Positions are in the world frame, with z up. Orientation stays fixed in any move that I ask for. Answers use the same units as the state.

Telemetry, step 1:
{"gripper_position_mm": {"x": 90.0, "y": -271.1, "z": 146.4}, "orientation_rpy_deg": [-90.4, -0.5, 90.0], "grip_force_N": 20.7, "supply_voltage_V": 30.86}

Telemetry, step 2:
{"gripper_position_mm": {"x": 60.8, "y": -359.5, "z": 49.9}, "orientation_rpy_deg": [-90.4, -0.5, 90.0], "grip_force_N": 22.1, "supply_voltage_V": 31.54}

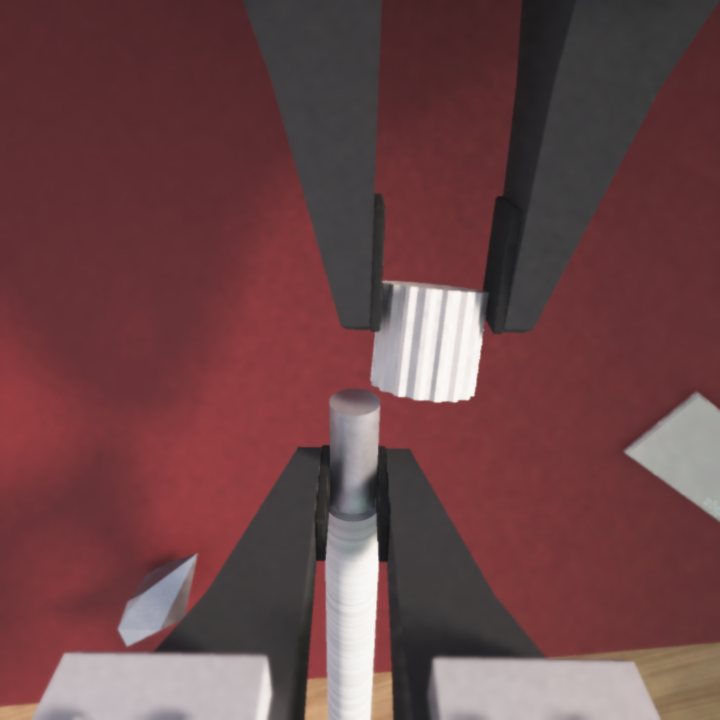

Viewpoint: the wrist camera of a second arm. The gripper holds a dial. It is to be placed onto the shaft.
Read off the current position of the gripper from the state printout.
{"x": 60.8, "y": -359.5, "z": 49.9}
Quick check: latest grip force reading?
22.1 N
